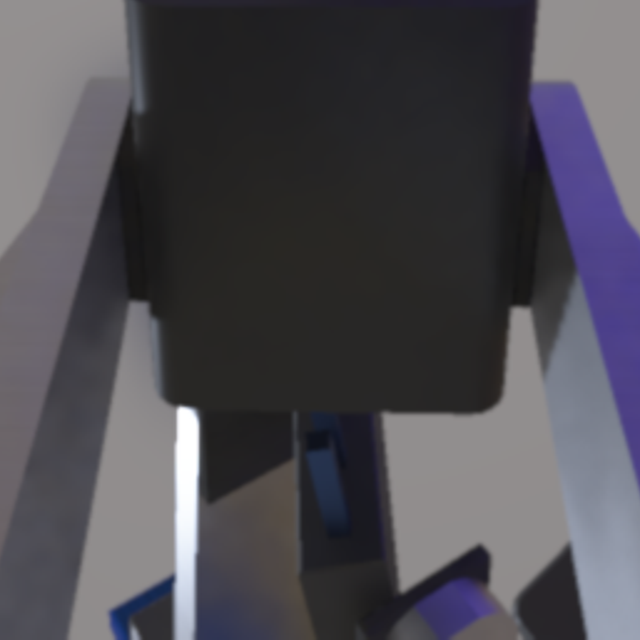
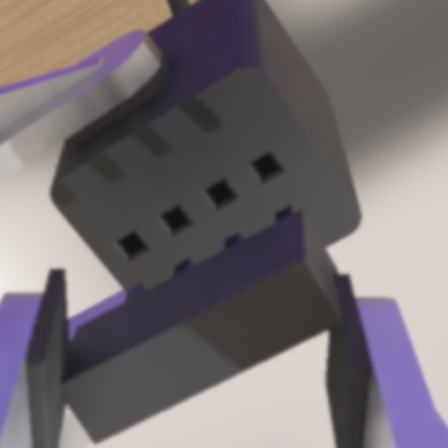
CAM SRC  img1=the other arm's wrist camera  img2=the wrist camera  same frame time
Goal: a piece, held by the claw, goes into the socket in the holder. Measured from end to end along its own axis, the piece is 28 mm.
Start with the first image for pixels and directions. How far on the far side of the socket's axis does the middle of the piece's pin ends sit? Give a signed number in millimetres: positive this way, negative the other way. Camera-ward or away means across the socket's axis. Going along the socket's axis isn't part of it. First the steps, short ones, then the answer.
The first image: leading end at (313, 345), socket at (335, 274)
The second image: leading end at (211, 255), socket at (196, 207)
Let g be the gap along the axis, d the offset away from the first image's camera, and s the offset to the right in the first image
s ≈ -2.3 mm
In the first image it looks 7.4 mm out along the axis: 0.73 g - 0.68 d - 0.01 s = 7.4
In the second image it looks 2.2 mm across the axis (right is positive): 0.82 d - 0.57 s = 2.2
Solving: g = 11.1 mm, d = 1.1 mm
Answer: 1.1
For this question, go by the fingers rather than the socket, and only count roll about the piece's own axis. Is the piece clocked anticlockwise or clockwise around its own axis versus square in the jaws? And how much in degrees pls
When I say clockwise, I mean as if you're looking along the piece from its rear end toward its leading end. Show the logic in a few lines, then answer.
Across its leading end, its midline runs from (302, 347) to (324, 344)
Square in the fingers, that would run from (304, 351) to (322, 339)
So it's rolled about 32° anticlockwise
Answer: Anticlockwise, 32°
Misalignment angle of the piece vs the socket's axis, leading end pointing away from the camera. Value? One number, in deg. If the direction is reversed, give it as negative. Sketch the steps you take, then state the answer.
Leading end at (313, 345)
20 mm back along its center line: (343, 469)
If it were straight, that would be at (314, 475)
The difference has a component of 4.5 px further from the camera
At about 7.48 px/mm, that's 4.5 / 7.48 = 0.6 mm
Its rear end leans asin(0.6 / 20) = 2° that way, so its leading end points nearer to the camera
Answer: -2
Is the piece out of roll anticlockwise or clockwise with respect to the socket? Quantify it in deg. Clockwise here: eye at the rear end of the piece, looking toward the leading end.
Clockwise, 3°
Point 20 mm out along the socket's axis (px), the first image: (334, 414)
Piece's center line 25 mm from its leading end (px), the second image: (198, 342)
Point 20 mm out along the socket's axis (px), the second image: (195, 284)
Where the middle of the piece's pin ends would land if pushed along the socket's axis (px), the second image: (211, 215)
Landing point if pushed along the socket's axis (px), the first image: (313, 266)
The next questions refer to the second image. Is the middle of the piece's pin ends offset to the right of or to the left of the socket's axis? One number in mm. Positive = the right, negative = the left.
2.2
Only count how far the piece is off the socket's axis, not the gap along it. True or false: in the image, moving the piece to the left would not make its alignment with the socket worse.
True
